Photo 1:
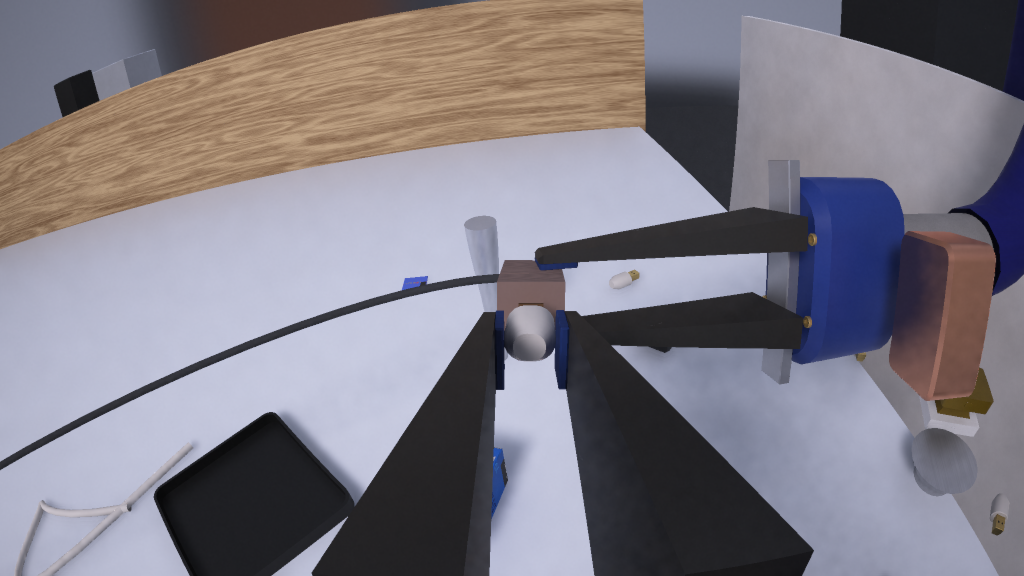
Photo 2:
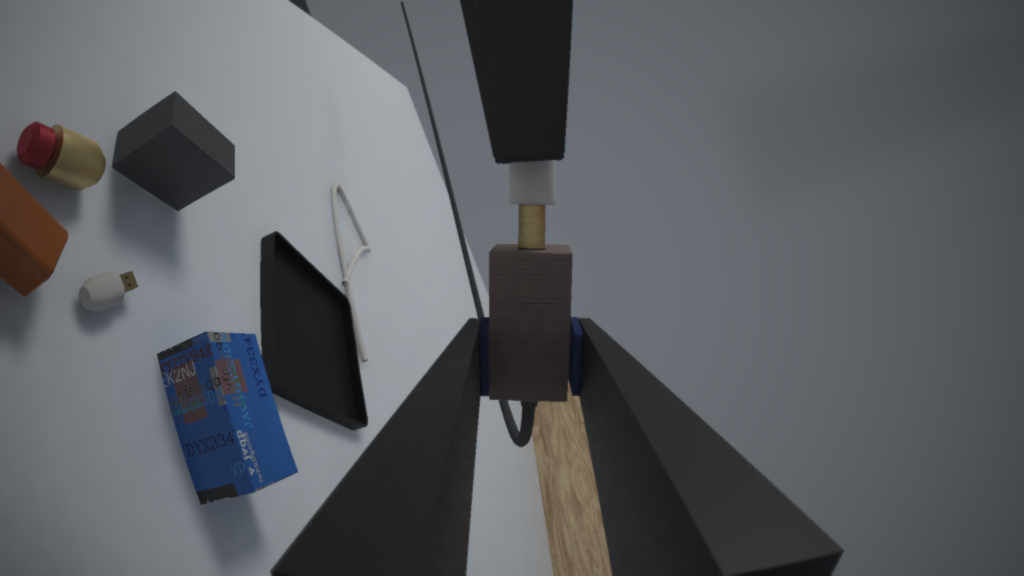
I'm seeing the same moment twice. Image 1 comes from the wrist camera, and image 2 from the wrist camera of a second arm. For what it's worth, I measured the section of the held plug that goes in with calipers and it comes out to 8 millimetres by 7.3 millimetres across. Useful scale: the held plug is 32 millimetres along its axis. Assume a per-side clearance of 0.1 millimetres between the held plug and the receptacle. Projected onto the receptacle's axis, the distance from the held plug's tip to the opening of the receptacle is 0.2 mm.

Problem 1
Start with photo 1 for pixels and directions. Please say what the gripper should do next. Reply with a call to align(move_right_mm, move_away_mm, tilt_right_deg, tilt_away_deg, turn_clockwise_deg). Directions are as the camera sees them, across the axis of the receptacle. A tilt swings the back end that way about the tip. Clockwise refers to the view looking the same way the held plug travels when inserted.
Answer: align(0.0, 0.0, 0, 0, 0)
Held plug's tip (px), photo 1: (530, 314)
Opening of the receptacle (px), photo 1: (530, 313)
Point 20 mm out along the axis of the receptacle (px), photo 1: (530, 333)
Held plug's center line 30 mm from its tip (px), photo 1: (529, 344)
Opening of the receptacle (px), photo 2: (531, 248)
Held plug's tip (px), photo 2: (531, 247)
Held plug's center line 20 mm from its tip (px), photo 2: (532, 175)
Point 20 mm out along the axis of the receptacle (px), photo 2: (532, 175)
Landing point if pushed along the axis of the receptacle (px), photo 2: (531, 248)
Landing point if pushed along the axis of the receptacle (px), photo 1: (530, 313)
